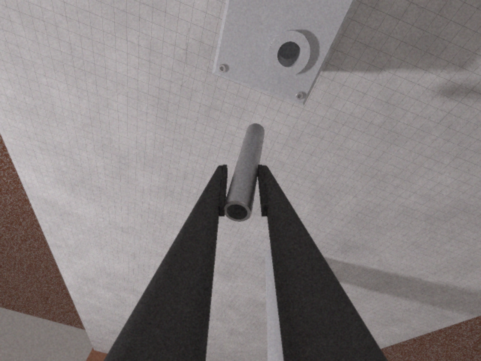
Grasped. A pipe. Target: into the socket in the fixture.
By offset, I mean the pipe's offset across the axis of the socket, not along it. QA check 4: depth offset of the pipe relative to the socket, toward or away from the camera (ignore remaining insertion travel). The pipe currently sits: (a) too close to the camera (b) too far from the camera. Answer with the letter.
b
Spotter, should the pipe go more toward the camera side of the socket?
Yes
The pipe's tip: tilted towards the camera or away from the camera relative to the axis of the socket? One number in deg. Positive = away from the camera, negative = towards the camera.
3
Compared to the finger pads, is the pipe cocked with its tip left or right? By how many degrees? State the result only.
9° right
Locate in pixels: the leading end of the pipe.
(255, 131)
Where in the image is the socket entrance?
(289, 54)
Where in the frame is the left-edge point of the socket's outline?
(277, 53)
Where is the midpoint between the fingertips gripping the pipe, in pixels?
(242, 169)
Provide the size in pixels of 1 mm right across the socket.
2.0
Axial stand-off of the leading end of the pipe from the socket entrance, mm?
Hard to tell from nearly end-on: roughly 0 to 14 mm. A look from the side would help.
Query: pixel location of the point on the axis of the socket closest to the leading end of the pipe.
(289, 57)
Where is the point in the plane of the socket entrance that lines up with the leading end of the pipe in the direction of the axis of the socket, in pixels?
(256, 127)
